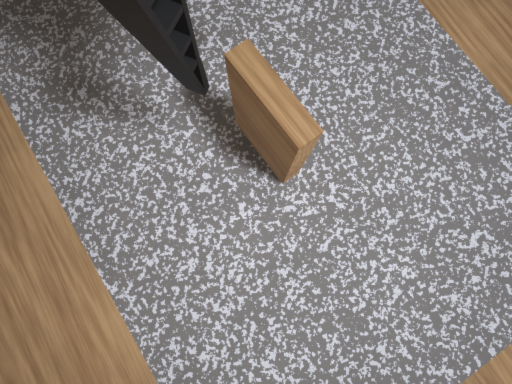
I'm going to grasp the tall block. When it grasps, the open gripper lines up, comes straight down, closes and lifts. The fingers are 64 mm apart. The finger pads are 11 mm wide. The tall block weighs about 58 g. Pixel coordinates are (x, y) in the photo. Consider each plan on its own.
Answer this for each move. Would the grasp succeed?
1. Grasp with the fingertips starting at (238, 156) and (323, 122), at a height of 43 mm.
Yes
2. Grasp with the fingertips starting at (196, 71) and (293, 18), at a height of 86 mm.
Yes
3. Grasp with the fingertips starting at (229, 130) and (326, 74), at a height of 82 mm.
Yes
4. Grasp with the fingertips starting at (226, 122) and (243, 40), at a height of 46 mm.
No
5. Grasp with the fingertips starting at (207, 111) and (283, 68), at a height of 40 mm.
Yes
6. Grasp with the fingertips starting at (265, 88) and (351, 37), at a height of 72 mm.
No
